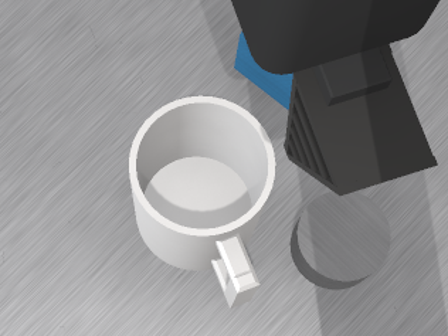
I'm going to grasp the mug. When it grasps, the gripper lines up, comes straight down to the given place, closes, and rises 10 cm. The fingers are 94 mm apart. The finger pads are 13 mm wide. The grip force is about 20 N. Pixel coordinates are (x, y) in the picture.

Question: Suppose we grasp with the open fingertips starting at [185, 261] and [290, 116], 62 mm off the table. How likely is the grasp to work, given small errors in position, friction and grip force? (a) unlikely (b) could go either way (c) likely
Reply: b
